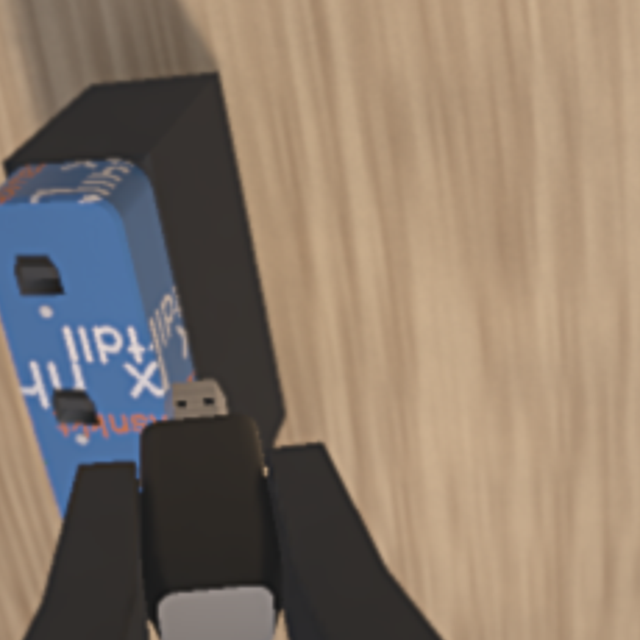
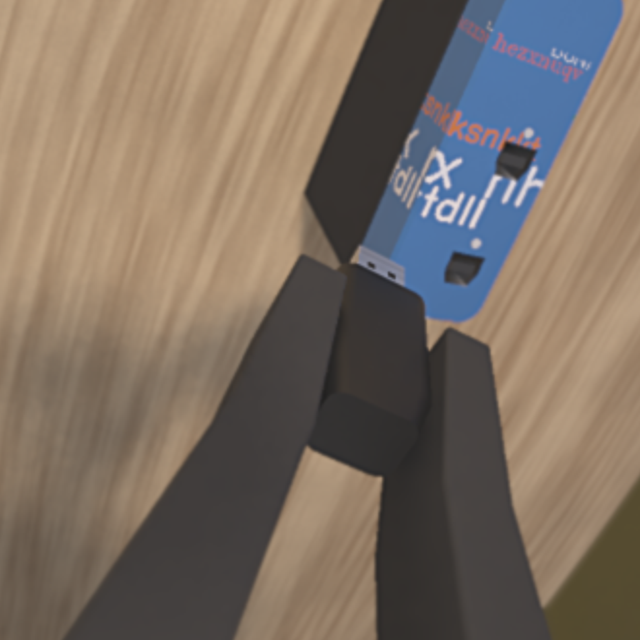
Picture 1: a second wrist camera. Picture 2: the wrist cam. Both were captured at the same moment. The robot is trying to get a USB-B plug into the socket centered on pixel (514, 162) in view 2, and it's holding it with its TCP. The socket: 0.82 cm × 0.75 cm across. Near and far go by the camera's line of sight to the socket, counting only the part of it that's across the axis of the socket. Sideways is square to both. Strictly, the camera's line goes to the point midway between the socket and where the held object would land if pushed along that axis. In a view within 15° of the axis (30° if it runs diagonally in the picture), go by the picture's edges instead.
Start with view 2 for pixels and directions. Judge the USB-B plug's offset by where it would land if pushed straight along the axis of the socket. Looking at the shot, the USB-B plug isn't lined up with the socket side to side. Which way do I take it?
Right
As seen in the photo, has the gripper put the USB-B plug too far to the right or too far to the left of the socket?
It has put it too far to the left.
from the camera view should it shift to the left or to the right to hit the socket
to the right
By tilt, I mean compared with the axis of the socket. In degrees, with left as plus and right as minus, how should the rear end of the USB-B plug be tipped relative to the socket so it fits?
-11°
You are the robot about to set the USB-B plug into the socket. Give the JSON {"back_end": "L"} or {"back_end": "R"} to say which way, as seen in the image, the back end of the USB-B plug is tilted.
{"back_end": "L"}
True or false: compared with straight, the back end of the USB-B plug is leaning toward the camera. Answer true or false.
true
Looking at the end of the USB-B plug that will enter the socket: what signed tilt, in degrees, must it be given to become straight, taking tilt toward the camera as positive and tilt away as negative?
18°
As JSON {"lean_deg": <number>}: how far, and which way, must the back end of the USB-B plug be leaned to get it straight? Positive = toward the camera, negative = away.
{"lean_deg": -18}
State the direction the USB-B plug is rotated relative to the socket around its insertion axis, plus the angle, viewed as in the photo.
clockwise, 7°
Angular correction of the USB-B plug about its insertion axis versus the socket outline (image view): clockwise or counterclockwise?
counterclockwise
